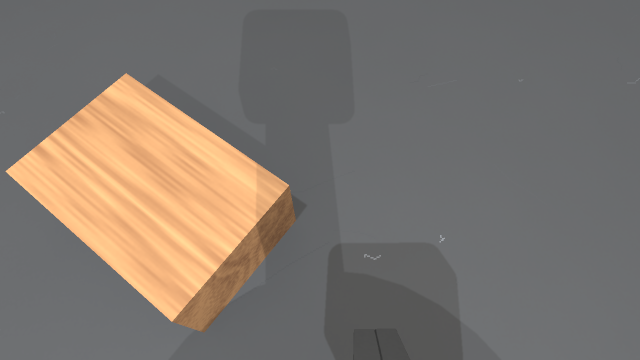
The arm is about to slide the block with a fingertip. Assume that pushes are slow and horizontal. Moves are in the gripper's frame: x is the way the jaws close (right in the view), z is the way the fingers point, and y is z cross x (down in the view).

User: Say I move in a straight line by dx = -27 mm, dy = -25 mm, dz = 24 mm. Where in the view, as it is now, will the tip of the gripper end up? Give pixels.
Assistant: (252, 206)

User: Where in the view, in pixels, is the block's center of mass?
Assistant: (163, 198)

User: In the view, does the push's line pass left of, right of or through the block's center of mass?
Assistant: Right of it

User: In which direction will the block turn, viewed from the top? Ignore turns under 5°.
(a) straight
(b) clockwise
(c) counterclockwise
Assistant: c
